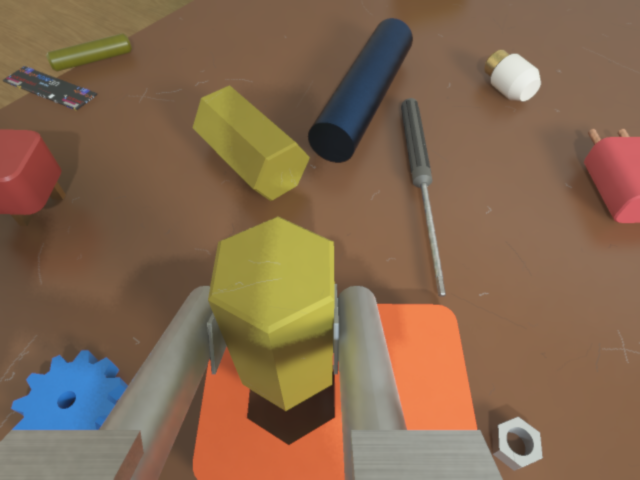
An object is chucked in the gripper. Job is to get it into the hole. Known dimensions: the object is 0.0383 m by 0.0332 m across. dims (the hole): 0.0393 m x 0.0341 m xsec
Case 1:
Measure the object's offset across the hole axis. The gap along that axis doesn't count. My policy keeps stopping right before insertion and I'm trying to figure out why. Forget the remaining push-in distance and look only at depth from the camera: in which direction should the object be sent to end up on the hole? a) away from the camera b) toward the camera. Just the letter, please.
b

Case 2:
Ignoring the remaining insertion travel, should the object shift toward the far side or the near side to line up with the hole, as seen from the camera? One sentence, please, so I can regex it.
It should shift toward the near side.

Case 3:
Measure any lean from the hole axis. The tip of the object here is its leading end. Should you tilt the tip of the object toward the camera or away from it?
away

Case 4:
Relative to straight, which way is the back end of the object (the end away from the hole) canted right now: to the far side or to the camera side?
Far side

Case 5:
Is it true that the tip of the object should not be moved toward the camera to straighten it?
Yes
